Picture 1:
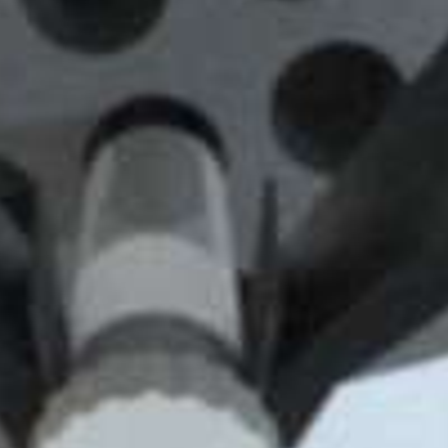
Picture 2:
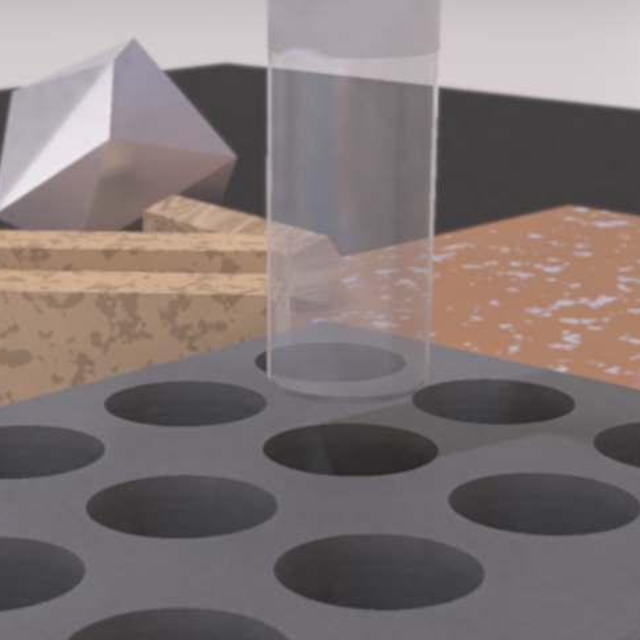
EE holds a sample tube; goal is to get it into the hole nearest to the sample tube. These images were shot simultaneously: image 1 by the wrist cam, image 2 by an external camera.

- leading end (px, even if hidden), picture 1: (154, 188)
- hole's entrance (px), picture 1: (154, 162)
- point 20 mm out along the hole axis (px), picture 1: (155, 223)
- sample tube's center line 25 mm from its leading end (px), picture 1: (155, 273)
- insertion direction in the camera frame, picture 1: [0.01, -0.53, 0.85]
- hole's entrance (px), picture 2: (350, 448)
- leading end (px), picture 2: (347, 383)
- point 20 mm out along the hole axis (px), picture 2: (353, 260)
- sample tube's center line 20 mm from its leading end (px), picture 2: (350, 191)
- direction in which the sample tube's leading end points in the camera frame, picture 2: [0.00, 0.94, 0.34]
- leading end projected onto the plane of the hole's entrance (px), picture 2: (346, 446)
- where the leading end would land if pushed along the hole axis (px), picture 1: (154, 169)
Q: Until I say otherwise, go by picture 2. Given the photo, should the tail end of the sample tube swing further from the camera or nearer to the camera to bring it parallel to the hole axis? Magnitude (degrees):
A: 0°
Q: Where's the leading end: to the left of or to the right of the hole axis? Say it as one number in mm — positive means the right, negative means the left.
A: -0.4
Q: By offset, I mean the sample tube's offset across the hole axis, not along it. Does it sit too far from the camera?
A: Yes.
